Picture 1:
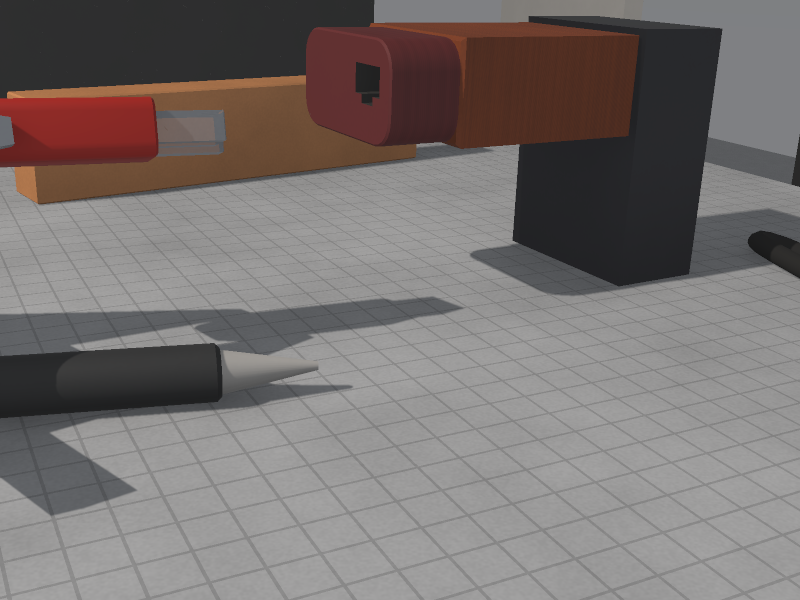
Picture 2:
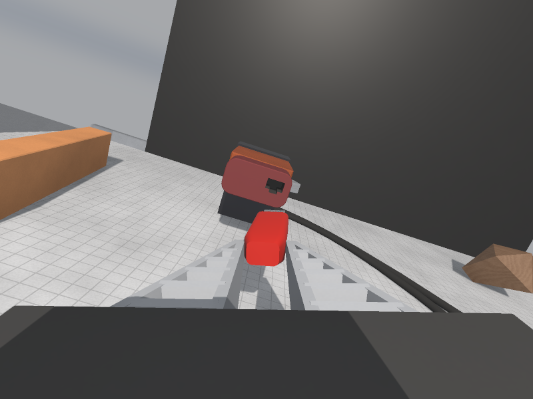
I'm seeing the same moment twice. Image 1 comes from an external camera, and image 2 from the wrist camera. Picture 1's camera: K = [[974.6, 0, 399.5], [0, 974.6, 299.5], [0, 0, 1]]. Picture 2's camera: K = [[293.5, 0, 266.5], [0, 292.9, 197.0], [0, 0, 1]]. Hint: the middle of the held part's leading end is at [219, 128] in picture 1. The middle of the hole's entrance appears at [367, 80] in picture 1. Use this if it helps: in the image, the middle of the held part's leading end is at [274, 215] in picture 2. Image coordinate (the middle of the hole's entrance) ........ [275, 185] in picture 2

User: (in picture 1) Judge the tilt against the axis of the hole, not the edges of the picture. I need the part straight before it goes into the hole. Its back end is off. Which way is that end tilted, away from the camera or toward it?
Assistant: Away from the camera.
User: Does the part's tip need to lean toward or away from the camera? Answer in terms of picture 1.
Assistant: It needs to lean away from the camera.
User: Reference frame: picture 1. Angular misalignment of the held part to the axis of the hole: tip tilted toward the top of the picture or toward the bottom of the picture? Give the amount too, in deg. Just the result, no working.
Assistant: Down, 2°
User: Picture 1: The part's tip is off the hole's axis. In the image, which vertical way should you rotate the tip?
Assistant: Up
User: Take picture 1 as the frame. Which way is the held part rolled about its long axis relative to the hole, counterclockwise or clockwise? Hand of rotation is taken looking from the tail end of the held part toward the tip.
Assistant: Counterclockwise
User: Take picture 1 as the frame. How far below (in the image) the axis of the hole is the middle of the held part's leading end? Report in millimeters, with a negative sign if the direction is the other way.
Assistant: 9.4
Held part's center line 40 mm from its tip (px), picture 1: [29, 133]
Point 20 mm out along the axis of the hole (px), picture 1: [290, 82]
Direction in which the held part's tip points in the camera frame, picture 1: [0.92, -0.09, 0.38]
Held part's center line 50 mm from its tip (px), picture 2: [264, 248]
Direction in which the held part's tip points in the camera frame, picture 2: [0.11, -0.21, 0.97]
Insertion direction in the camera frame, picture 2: [0.00, -0.25, 0.97]
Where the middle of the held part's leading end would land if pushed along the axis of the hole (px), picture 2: [273, 198]
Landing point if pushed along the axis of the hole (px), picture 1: [370, 119]
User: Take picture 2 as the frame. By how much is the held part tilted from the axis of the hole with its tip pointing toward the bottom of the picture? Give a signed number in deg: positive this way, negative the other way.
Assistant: 3
